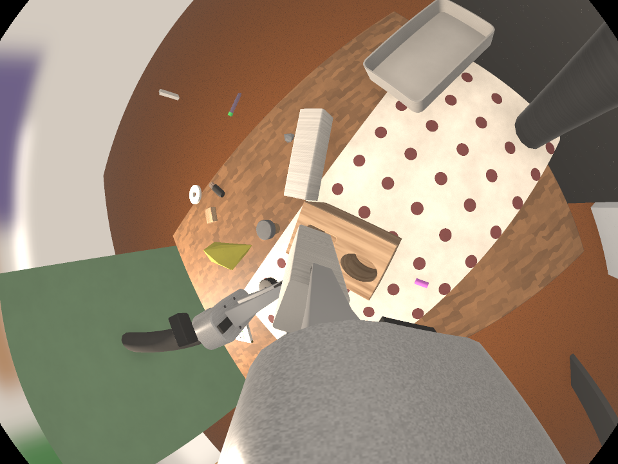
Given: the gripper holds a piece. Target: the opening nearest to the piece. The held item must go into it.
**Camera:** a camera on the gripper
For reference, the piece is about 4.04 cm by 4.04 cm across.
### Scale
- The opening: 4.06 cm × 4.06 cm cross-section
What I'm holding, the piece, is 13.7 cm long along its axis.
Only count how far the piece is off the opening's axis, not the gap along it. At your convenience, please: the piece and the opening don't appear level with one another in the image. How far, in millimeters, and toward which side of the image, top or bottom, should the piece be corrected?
Toward the bottom, 3.0 mm
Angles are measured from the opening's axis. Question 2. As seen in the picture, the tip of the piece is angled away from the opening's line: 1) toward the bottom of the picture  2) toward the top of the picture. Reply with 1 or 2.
2
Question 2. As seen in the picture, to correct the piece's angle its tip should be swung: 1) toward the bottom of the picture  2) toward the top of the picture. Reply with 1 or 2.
1
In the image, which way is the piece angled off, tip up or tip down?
Tip up
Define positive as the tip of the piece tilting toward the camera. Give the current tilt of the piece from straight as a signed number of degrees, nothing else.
-23
